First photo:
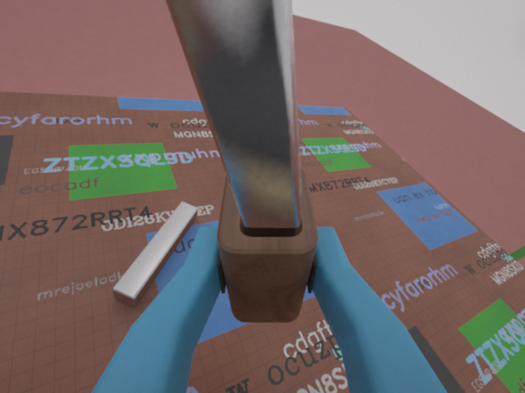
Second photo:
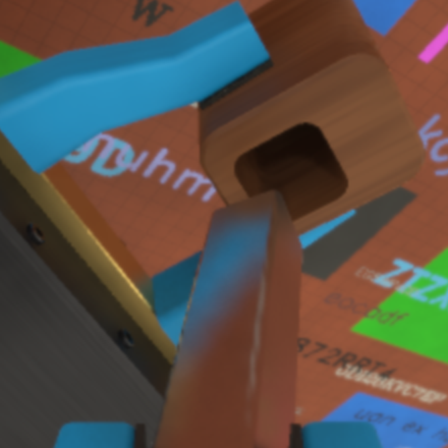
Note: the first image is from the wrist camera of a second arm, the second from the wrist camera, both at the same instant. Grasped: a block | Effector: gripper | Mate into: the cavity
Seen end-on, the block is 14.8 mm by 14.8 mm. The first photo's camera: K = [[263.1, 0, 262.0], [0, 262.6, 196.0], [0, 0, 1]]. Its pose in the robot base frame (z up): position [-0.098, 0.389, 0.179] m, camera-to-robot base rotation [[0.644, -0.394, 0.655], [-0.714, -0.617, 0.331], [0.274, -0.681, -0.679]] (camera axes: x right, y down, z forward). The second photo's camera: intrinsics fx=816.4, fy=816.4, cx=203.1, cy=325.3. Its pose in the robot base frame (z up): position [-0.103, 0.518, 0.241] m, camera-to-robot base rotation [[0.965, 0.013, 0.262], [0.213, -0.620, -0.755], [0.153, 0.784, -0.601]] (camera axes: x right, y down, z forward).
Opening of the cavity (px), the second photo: (291, 176)
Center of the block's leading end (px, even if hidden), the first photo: (273, 206)
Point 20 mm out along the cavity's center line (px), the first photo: (272, 164)
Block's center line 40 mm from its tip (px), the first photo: (244, 49)
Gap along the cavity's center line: 13 mm
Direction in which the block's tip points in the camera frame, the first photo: [0.15, 0.65, 0.75]
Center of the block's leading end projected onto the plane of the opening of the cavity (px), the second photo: (253, 198)
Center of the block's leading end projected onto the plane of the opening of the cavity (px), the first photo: (272, 235)
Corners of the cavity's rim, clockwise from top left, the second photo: (226, 162), (313, 115), (354, 190), (271, 232)
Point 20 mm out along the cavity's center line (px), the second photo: (302, 227)
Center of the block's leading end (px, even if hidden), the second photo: (257, 230)
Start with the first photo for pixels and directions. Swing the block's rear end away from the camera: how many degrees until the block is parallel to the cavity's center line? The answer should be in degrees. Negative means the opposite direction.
5
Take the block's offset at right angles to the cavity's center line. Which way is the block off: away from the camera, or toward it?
toward
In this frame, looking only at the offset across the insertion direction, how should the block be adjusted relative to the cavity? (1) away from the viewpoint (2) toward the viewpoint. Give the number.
1
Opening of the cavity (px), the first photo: (270, 212)
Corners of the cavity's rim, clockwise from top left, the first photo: (242, 191), (297, 191), (304, 236), (238, 236)
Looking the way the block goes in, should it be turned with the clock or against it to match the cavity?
Against it
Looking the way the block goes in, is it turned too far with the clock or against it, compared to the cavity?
With it
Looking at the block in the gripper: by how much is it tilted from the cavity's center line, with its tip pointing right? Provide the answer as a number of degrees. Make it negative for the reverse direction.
8
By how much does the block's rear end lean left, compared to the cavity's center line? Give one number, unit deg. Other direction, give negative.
8
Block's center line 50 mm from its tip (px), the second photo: (235, 381)
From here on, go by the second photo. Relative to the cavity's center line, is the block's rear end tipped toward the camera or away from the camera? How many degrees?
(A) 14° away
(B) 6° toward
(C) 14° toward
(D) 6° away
B
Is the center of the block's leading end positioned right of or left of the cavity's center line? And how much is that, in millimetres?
Left, 9 mm
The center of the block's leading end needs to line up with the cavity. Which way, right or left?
Right
